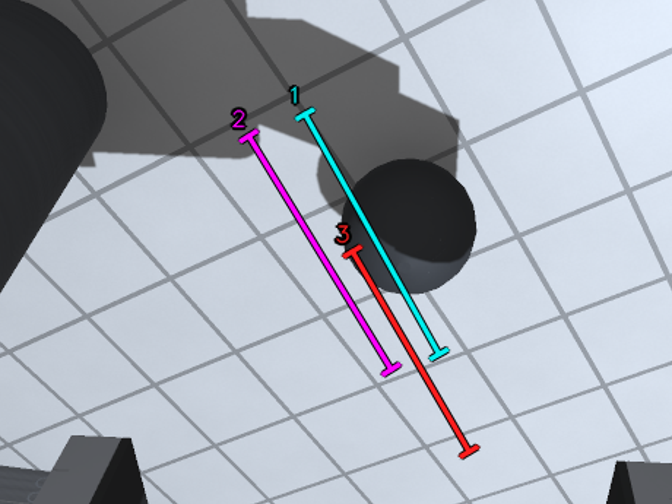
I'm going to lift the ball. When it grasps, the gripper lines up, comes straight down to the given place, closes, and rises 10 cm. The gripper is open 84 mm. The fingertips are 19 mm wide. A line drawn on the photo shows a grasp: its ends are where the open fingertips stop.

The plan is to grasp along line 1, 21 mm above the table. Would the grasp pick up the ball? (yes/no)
yes
